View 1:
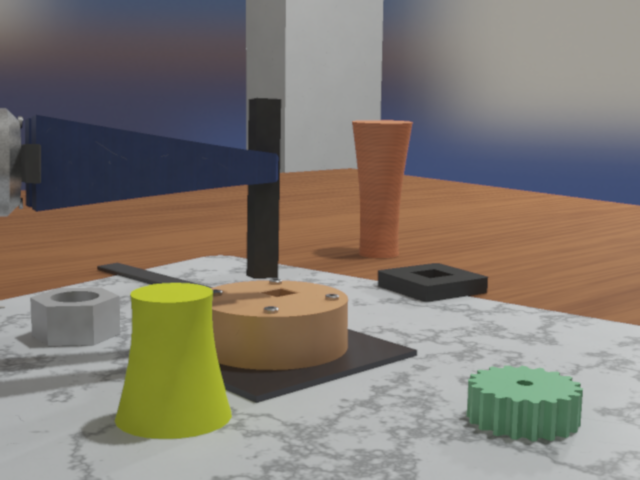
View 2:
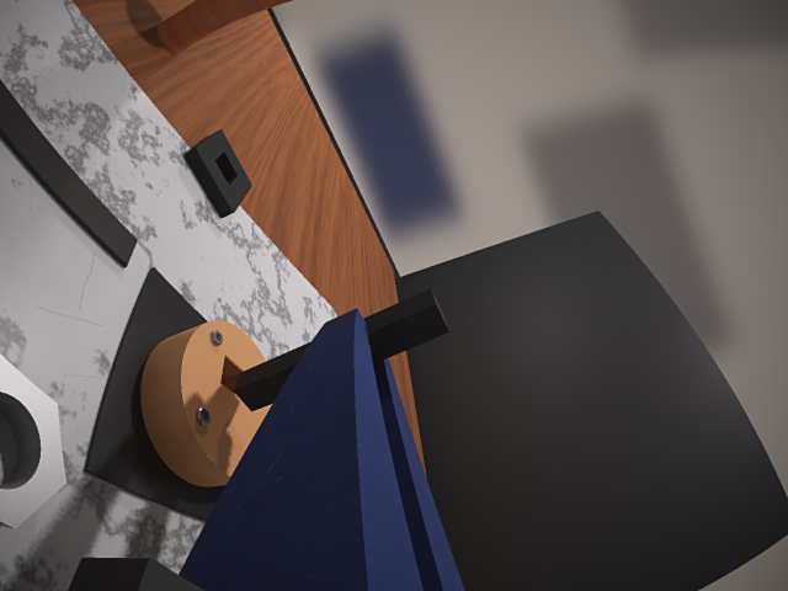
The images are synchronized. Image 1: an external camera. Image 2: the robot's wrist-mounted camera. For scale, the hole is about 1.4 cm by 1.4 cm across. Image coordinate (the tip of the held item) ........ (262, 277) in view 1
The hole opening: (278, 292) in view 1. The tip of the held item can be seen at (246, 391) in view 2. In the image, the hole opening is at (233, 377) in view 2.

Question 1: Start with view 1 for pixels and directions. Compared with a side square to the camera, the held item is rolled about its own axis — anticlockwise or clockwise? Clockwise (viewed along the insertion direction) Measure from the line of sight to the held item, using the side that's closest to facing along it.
anticlockwise
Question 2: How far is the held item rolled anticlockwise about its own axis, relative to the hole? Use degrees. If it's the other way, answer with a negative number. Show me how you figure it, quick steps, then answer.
Across its tip, its midline runs from (250, 277) to (274, 276)
Matched to the hole, that would run from (252, 278) to (272, 276)
So it's rolled about 20° clockwise
Answer: -20
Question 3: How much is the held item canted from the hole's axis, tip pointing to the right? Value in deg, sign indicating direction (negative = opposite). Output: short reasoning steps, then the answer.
Tip at (262, 277)
50 mm back along its center line: (263, 173)
If it were straight, that would be at (262, 174)
The difference has a component of 1.3 px to the right
At about 2.1 px/mm, that's 1.3 / 2.1 = 0.6 mm
Its tail end leans asin(0.6 / 50) = 1° that way, so its tip points to the left
Answer: -1
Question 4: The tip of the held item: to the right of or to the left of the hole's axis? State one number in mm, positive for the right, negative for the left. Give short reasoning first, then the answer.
Tip at (262, 277), hole at (278, 292)
Gap along the axis ≈ 8.9 mm
Pushed straight in, it lands at (262, 295)
Its miss has a component of 16.7 px to the left
Scale that way ≈ 2.04 px/mm
Offset = 16.7 / 2.04 = 8.2 mm
Answer: -8.2
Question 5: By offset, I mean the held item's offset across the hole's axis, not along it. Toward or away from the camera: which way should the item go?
Away from the camera
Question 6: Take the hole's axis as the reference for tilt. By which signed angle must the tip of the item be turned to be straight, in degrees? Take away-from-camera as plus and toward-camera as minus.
+5°
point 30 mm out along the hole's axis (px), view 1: (279, 232)
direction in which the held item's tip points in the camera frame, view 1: [-0.02, 1.00, 0.08]
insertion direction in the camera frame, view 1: [-0.01, 0.98, 0.18]
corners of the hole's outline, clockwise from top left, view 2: (225, 355), (244, 371), (241, 398), (221, 383)
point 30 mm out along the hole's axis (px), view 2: (290, 359)
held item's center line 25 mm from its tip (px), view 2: (295, 371)
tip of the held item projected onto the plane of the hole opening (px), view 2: (229, 396)
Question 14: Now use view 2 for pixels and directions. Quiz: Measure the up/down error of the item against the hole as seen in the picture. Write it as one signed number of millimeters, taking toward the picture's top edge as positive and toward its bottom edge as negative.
-7.5 mm
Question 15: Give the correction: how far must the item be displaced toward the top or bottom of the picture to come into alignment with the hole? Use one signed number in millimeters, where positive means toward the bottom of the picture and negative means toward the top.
-7.5 mm
